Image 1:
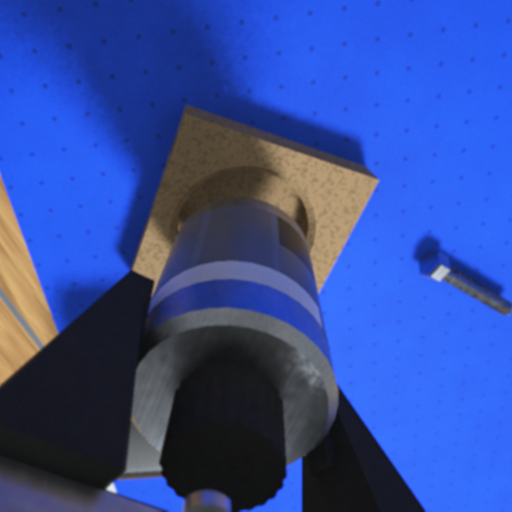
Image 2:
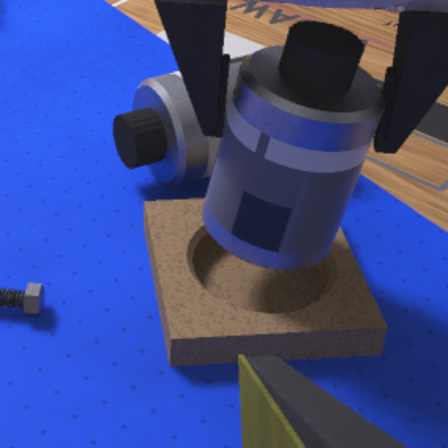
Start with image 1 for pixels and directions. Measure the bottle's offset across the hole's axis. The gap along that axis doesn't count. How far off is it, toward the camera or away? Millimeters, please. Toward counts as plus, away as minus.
-2 mm
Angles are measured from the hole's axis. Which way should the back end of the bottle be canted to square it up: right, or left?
It should be canted right.
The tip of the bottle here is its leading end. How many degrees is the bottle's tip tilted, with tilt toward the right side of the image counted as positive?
7.3°
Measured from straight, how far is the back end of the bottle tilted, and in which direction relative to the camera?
4.4°, toward the camera
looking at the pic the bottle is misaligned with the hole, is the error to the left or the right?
to the left
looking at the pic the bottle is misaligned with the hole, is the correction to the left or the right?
to the right
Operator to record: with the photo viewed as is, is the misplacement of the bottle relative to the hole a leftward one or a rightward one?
Leftward
